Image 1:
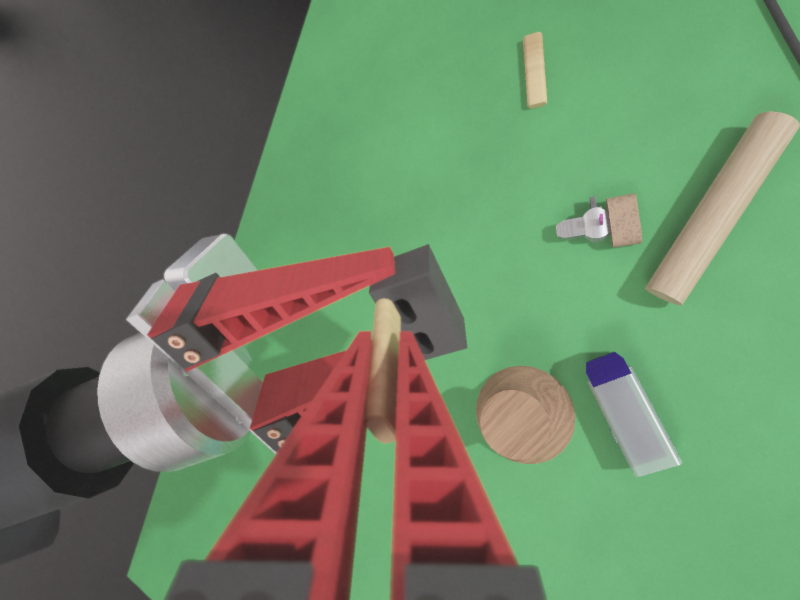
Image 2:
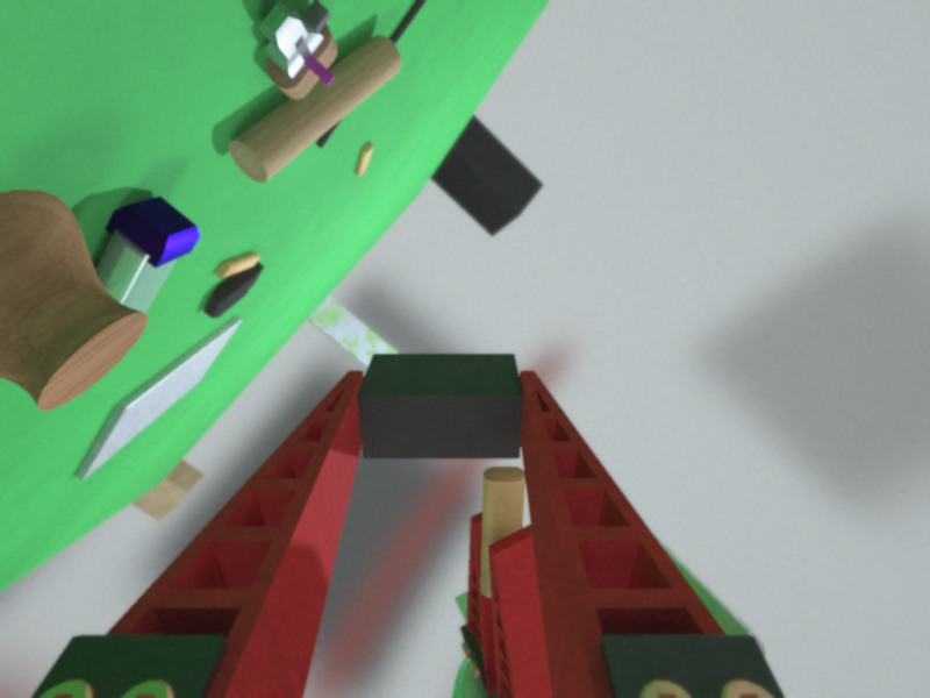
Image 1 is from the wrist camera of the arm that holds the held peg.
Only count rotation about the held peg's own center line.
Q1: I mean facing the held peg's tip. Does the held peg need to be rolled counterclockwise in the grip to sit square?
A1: yes
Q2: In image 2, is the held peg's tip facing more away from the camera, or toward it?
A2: toward
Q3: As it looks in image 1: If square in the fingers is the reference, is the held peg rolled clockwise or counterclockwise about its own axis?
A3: counterclockwise
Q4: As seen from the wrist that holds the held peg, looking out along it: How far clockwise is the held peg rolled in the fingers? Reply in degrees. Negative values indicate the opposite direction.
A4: -23.4
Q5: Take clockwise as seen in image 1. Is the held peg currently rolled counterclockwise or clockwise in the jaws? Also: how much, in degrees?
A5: 23.4 deg counterclockwise
